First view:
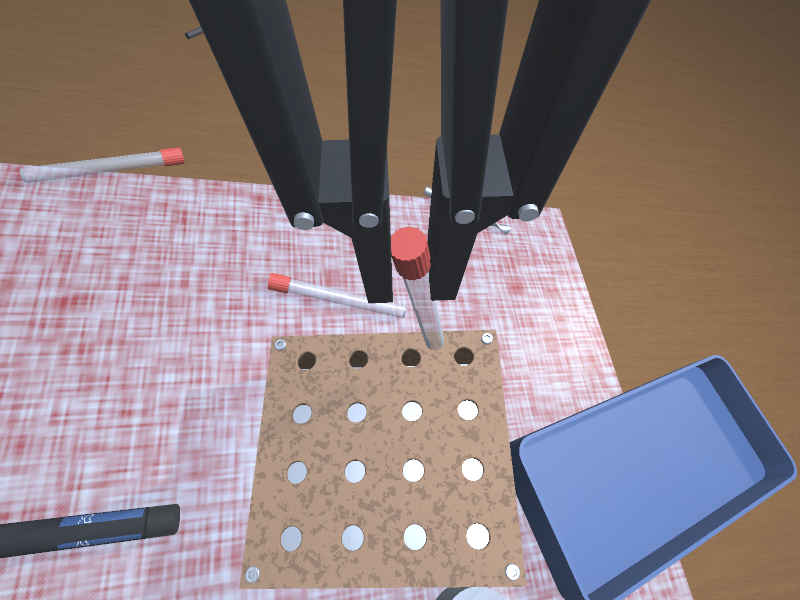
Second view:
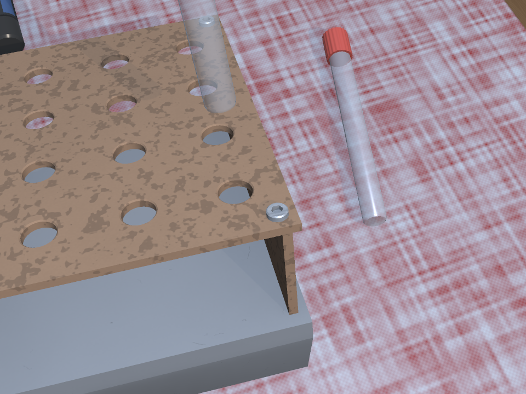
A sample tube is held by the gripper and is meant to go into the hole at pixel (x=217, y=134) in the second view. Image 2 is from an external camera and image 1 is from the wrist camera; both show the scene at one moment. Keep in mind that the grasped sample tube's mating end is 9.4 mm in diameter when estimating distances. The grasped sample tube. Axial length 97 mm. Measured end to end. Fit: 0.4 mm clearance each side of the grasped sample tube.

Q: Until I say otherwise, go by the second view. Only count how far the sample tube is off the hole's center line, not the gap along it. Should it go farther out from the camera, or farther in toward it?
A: Farther out from the camera, 12.6 mm.

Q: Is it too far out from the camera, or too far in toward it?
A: Too far in toward the camera, 12.6 mm.

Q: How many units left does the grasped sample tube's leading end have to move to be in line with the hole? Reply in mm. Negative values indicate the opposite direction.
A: +2.4

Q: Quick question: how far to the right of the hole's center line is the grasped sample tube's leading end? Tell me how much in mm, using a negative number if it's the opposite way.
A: +2.4

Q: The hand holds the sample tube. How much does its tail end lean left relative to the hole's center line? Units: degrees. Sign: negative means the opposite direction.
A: +4.3

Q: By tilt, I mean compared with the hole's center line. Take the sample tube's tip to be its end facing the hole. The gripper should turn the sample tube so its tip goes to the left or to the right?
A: So the tip goes to the left.

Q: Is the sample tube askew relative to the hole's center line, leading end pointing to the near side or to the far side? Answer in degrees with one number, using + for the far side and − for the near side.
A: -5.6
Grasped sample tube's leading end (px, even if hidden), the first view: [434, 341]
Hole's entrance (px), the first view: [410, 357]
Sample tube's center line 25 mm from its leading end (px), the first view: [430, 324]
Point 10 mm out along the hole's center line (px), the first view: [410, 351]
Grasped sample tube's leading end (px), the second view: [220, 105]
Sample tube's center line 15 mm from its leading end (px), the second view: [210, 59]
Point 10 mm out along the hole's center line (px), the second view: [213, 108]
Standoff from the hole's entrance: 19.5 mm
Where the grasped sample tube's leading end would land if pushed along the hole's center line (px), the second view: [228, 157]
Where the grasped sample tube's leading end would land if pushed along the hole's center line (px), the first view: [434, 355]
